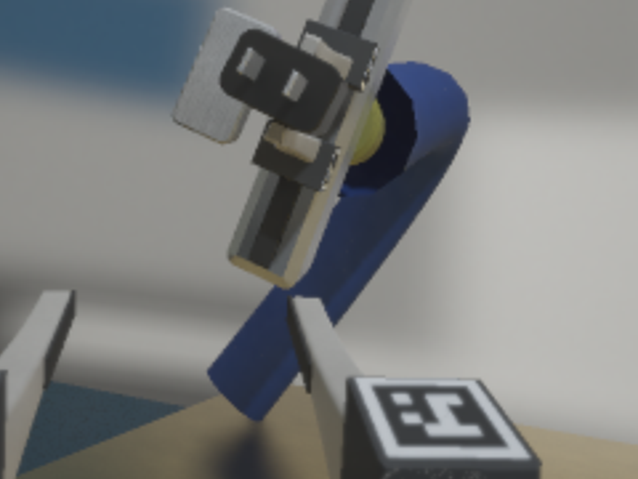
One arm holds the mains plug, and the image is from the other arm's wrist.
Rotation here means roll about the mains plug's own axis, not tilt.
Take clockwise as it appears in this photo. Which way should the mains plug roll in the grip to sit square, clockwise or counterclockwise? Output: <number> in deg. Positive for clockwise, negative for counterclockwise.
-6
